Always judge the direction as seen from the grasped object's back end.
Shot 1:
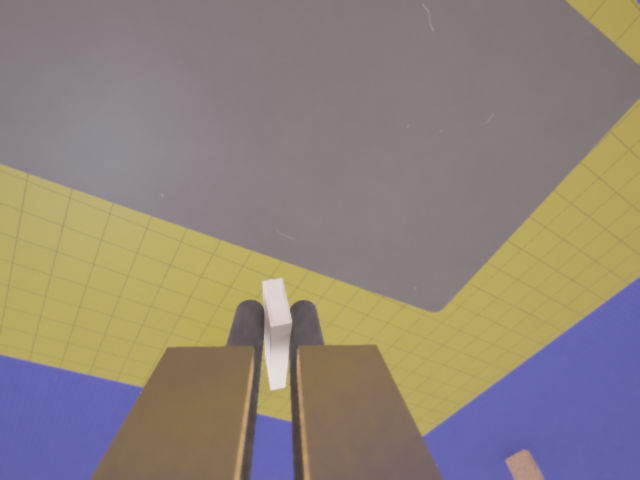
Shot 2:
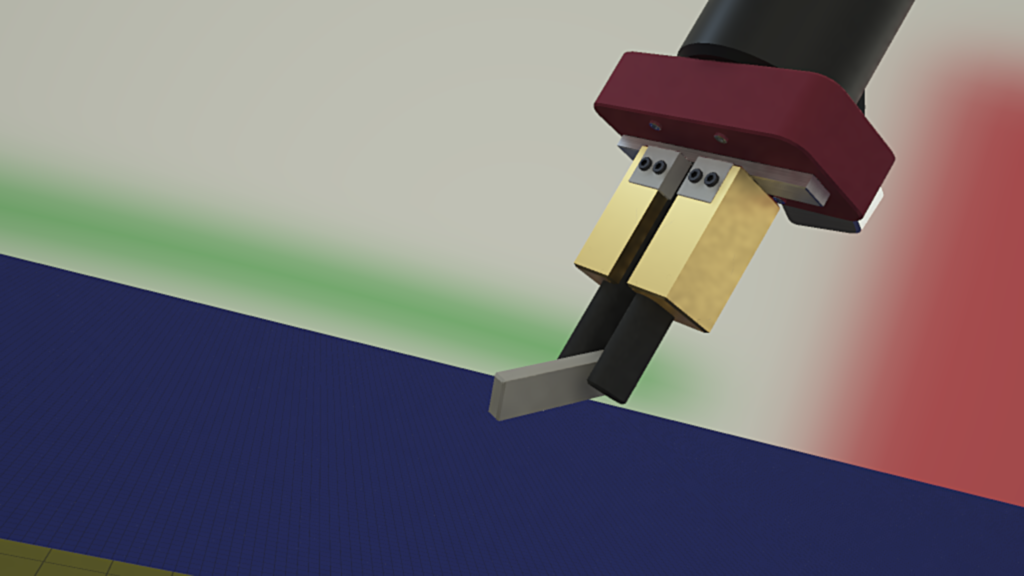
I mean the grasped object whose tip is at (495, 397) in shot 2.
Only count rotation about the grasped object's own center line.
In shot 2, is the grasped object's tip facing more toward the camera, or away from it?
Toward
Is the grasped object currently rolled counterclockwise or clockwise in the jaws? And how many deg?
Counterclockwise, 11°
